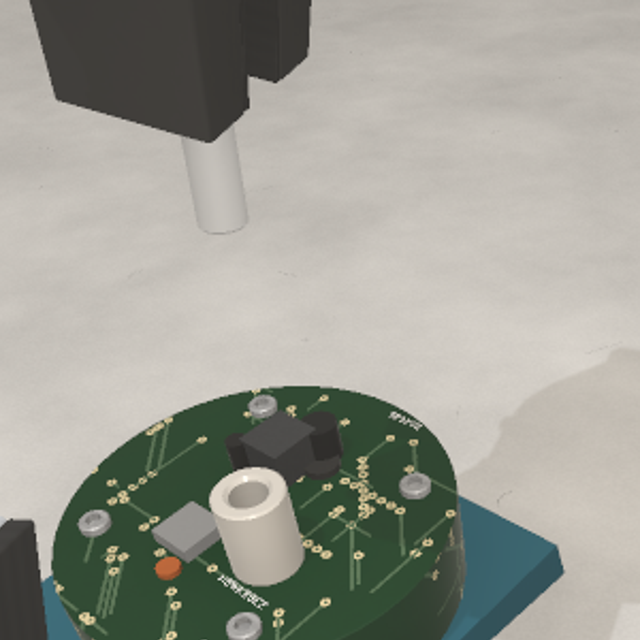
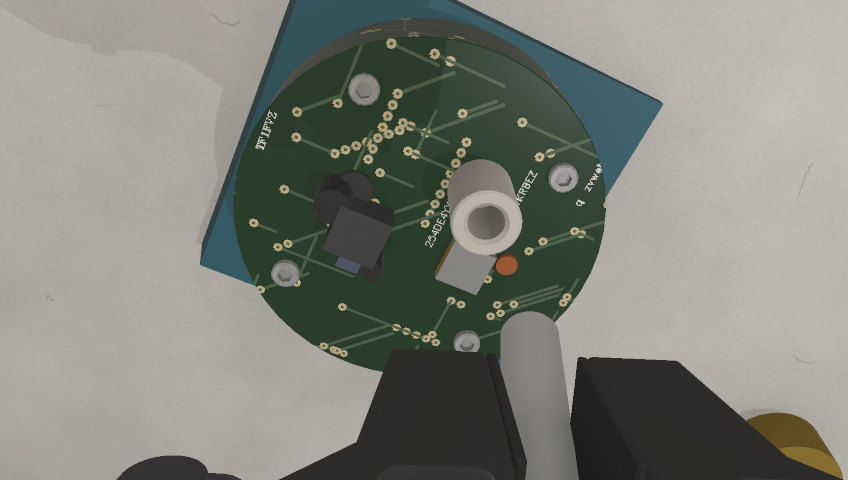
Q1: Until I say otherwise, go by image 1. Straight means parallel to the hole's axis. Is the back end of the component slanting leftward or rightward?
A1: It slants rightward.

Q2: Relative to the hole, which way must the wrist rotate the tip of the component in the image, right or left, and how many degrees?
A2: Right, 5.0 degrees

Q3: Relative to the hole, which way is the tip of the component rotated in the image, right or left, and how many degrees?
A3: Left, 5.0 degrees

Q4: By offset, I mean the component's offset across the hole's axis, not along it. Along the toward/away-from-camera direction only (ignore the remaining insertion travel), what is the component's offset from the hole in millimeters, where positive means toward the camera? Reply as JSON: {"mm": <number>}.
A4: {"mm": 5.5}

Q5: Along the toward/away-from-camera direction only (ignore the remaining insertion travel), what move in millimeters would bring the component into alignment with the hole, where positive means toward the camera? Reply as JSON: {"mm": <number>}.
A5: {"mm": -5.5}

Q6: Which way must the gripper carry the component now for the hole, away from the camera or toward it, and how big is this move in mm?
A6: Away from the camera, 5.5 mm.

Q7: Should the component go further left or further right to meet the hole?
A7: left

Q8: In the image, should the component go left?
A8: Yes

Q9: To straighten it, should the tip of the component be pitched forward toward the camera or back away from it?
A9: The tip should be pitched back away from the camera.
